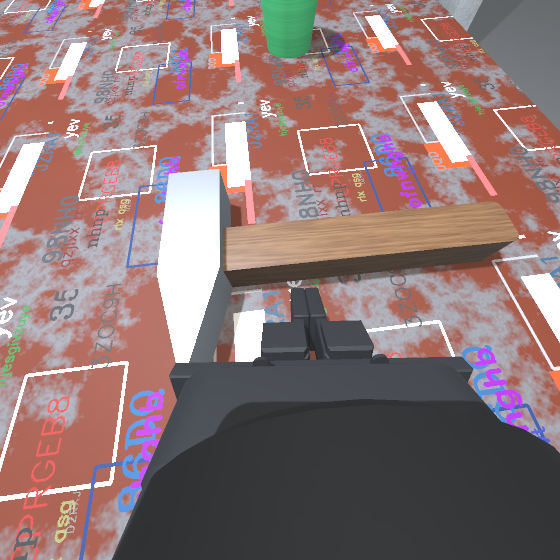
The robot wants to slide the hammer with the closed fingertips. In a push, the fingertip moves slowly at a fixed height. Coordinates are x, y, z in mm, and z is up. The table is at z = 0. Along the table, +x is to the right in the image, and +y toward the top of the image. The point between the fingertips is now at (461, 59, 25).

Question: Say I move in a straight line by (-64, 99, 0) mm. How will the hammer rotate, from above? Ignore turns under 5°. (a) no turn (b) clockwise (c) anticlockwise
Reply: c

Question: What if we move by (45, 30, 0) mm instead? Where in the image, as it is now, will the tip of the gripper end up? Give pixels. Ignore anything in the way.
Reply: (384, 250)
